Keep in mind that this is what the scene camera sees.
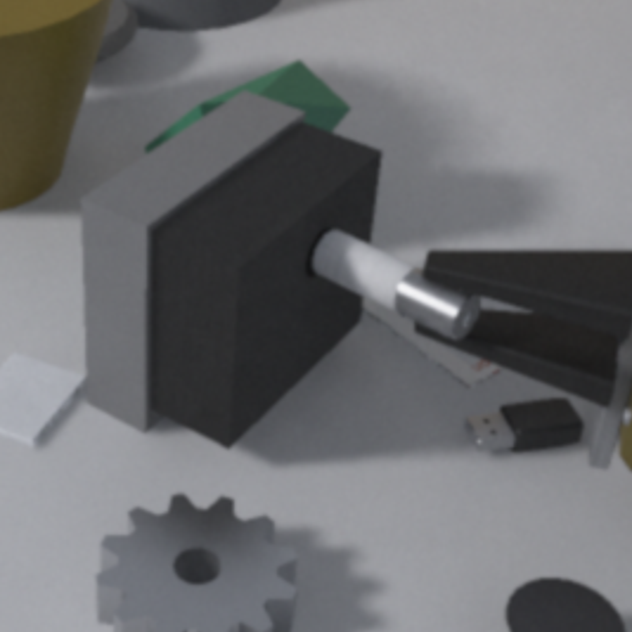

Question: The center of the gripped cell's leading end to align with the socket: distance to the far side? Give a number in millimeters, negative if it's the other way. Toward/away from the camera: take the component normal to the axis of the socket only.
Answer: 3.4

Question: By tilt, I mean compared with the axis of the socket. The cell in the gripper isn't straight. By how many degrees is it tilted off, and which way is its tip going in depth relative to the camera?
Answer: 7.2°, tip away from the camera

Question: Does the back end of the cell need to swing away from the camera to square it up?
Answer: Yes

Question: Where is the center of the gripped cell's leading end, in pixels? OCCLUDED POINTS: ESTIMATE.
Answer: [327, 251]

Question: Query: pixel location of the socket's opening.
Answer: [320, 252]

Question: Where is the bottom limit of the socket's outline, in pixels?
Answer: [309, 277]

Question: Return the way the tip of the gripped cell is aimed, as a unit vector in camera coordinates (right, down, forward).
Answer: [-0.73, -0.39, 0.57]

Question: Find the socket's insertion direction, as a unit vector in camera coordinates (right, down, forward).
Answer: [-0.81, -0.36, 0.46]

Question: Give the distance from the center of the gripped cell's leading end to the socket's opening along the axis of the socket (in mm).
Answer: 3.5

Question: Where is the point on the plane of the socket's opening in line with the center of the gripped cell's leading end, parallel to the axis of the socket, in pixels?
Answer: [317, 247]

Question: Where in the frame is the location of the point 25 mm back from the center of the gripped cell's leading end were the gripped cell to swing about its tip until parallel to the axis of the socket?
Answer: [399, 281]

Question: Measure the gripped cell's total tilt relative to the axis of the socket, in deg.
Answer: 7.6

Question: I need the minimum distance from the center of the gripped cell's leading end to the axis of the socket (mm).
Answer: 3.5
